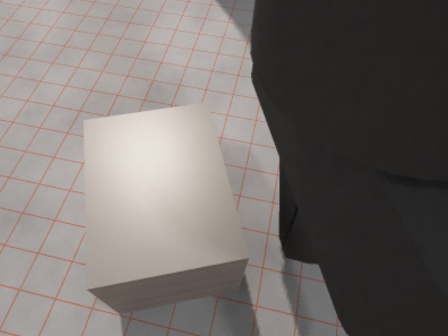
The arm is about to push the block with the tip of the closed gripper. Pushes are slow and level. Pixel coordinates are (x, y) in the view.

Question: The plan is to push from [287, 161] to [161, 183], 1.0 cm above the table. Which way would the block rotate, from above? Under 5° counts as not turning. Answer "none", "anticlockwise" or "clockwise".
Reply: anticlockwise
